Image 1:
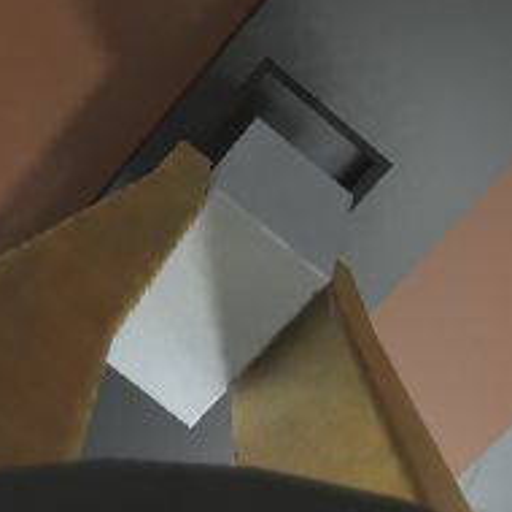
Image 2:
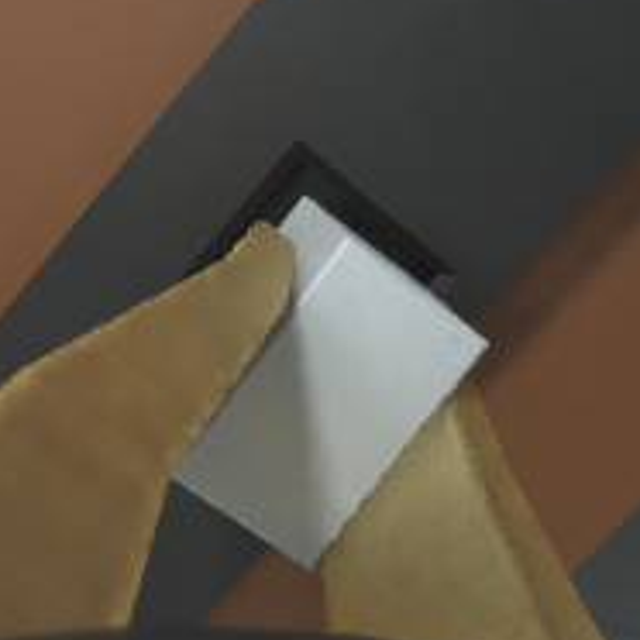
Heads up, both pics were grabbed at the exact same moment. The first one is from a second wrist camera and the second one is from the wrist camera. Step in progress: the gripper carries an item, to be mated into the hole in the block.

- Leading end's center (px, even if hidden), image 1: [245, 224]
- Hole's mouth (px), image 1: [253, 199]
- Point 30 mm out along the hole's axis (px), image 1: [252, 259]
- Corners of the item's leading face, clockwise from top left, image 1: [258, 120], [348, 194], [233, 319], [149, 252]
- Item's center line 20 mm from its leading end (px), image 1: [220, 276]
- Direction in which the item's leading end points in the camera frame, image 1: [0.17, -0.38, 0.91]
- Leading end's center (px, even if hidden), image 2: [289, 336]
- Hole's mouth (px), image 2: [284, 319]
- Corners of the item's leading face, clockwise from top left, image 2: [304, 200], [415, 286], [274, 467], [161, 388]
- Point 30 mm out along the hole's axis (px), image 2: [271, 398]
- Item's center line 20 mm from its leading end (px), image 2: [312, 378]
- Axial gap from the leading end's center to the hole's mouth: 10.7 mm
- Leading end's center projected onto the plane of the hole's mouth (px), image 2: [292, 312]
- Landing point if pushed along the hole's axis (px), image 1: [246, 205]

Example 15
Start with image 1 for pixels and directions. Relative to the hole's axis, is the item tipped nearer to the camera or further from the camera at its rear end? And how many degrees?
4 degrees further

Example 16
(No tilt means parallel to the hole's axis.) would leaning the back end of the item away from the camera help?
no

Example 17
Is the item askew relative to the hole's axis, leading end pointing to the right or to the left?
Right

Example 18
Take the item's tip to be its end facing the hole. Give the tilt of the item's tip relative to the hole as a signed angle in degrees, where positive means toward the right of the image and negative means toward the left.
+10°

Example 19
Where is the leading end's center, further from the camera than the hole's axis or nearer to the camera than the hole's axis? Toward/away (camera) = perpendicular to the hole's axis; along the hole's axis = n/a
Further

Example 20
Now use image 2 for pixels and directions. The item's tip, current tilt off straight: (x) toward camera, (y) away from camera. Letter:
y

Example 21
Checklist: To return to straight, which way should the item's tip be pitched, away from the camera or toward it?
The tip should be pitched 6° toward the camera.
